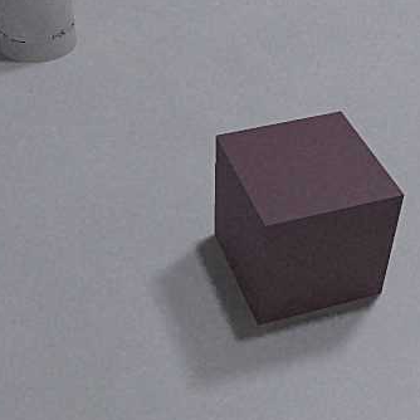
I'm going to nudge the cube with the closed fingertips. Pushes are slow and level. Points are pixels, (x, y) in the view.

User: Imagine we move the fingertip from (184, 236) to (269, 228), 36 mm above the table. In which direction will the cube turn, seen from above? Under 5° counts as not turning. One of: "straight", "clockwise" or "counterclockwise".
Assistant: counterclockwise
